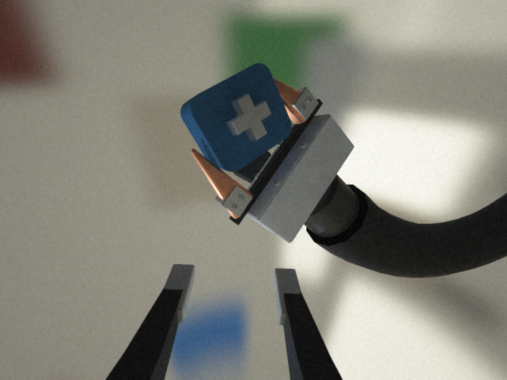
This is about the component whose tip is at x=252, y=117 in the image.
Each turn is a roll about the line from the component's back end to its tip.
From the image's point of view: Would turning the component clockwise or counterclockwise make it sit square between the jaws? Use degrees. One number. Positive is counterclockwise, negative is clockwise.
21

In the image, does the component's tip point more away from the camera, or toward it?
toward
